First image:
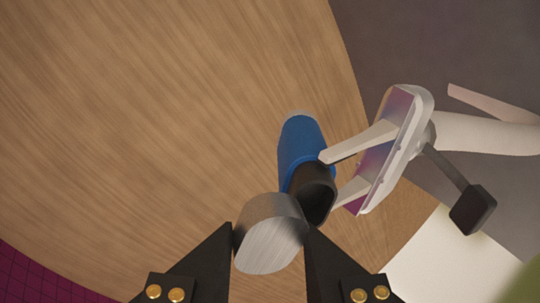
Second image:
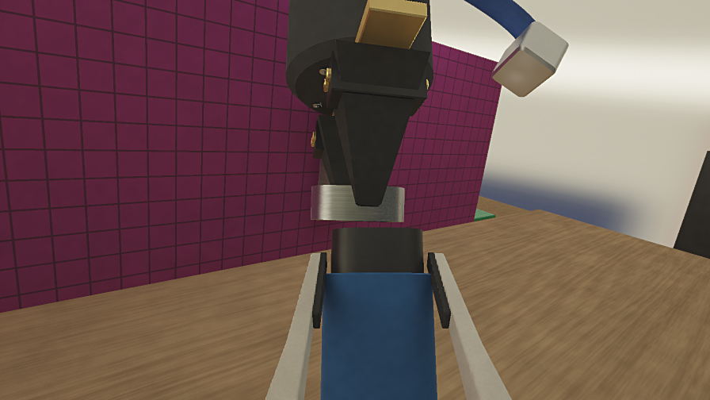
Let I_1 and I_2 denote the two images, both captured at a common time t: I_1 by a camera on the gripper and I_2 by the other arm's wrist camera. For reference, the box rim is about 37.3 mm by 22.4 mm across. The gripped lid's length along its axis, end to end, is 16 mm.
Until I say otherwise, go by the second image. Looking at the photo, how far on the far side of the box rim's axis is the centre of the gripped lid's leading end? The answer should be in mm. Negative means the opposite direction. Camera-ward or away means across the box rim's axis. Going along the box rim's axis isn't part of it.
22.8
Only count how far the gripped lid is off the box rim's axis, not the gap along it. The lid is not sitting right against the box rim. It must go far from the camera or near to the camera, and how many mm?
Near to the camera, by 22.8 mm.
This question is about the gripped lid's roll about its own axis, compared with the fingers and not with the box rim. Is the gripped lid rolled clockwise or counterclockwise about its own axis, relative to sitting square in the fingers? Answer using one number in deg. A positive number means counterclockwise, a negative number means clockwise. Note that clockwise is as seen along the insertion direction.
-20.6
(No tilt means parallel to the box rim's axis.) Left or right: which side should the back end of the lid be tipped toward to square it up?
Left
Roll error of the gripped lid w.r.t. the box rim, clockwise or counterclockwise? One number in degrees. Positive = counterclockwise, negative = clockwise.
-8.9
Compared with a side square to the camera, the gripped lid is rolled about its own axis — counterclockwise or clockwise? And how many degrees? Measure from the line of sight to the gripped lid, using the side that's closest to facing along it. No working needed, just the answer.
clockwise, 9.3°
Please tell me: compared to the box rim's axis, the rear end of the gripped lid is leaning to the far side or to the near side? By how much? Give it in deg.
near side, 10.7°
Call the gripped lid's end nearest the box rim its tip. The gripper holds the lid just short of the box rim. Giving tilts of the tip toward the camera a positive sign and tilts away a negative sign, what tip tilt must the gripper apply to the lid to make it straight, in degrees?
+10.7°
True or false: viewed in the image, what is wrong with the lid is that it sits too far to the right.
False
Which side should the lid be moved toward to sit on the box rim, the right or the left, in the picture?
right
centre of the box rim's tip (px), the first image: [311, 208]
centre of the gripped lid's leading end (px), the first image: [264, 224]
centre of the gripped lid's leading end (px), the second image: [357, 220]
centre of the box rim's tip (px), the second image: [376, 231]
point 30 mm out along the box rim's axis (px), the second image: [376, 162]
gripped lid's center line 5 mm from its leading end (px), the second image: [357, 210]
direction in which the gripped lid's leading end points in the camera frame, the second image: [-0.03, 1.00, -0.04]
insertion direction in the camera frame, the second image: [0.00, 0.97, -0.23]
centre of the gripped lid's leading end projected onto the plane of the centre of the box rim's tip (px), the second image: [357, 238]
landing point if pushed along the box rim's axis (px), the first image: [264, 212]
